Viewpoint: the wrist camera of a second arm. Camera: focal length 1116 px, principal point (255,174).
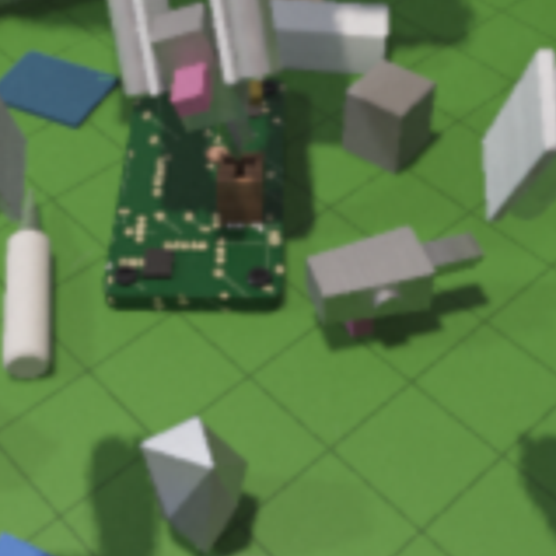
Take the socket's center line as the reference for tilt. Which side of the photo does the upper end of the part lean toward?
The left.

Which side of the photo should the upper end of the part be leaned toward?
The right.

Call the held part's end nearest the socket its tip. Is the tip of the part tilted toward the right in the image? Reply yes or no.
yes
